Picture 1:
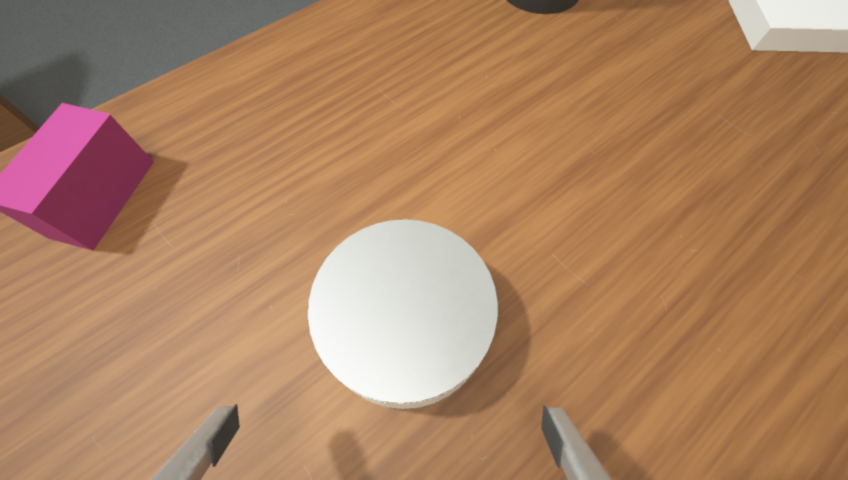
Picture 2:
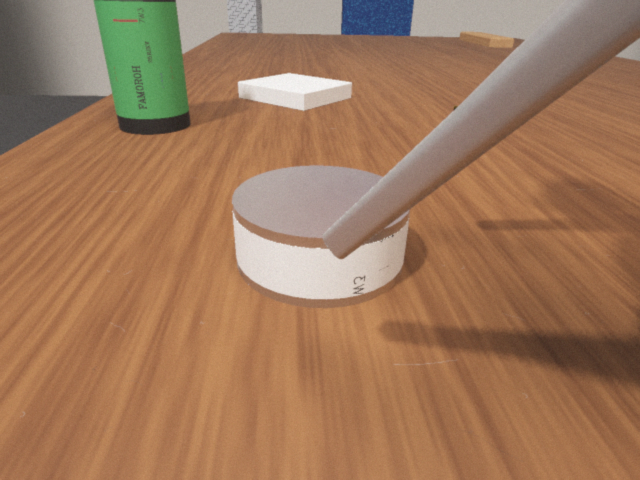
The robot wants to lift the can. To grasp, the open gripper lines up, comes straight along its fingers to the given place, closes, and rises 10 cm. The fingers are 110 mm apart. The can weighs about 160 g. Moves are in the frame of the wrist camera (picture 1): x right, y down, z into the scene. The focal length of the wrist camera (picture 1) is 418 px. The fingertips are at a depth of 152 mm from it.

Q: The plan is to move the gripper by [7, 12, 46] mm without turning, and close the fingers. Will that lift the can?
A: No
